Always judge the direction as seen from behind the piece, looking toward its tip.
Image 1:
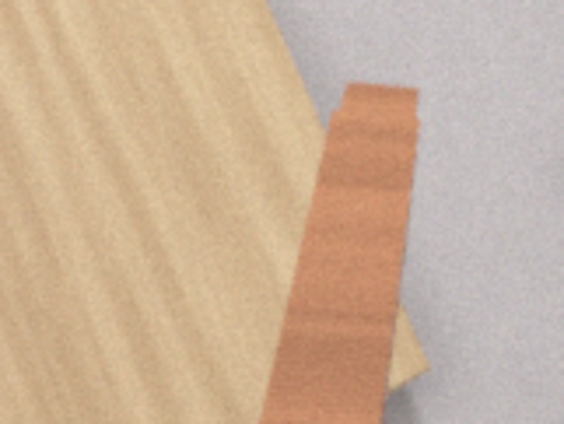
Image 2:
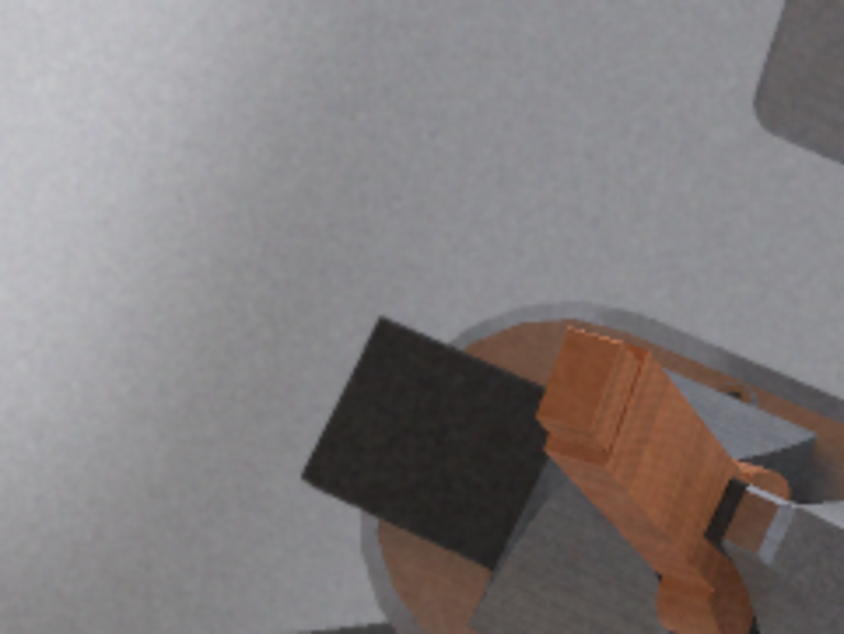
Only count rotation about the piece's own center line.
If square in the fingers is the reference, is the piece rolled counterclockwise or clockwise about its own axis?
clockwise
